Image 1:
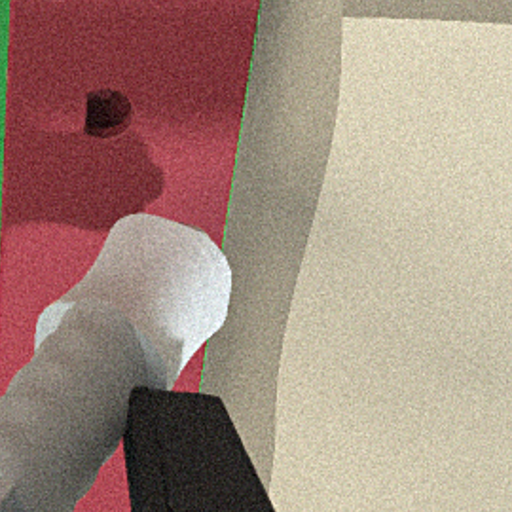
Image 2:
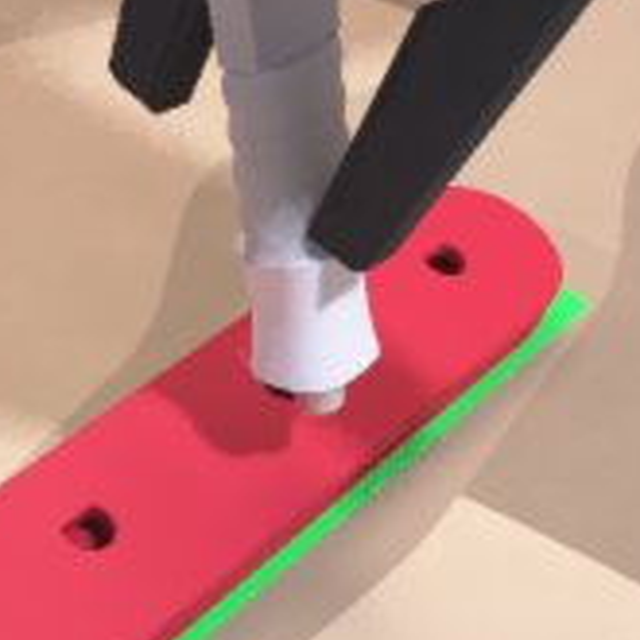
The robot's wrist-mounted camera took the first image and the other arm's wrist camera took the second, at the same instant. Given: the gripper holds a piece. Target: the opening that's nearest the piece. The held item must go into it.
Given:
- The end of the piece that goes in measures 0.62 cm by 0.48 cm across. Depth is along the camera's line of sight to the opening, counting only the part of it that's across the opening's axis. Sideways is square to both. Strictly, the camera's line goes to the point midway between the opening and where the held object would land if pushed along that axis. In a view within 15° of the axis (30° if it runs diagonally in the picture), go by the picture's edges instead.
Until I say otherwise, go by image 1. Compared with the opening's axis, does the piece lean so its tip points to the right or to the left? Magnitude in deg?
28° right

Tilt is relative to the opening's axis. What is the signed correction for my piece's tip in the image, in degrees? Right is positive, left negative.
-28°

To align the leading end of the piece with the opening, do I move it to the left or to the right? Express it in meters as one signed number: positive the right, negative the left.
-0.0066

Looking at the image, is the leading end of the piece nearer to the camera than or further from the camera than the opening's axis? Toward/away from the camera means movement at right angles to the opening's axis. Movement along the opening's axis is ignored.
Further

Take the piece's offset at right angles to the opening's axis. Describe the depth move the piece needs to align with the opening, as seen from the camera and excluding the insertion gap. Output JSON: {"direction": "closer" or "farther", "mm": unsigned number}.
{"direction": "closer", "mm": 10.8}

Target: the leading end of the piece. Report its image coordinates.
[188, 245]

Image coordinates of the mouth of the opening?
[104, 115]

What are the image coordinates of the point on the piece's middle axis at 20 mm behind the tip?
[108, 355]

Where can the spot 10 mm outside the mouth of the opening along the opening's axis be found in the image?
[110, 166]

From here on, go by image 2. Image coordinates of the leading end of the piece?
[319, 401]

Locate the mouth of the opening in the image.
[284, 378]

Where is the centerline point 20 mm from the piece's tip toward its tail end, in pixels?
[303, 252]

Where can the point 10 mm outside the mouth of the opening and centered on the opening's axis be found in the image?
[307, 328]

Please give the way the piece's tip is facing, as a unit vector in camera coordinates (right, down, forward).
[0.13, 0.82, 0.56]

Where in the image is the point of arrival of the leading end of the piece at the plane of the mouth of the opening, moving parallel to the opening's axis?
[291, 456]

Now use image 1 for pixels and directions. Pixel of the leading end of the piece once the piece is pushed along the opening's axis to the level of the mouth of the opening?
[175, 184]

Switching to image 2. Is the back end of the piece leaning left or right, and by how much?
Left, 27°

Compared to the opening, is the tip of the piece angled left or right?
Right.
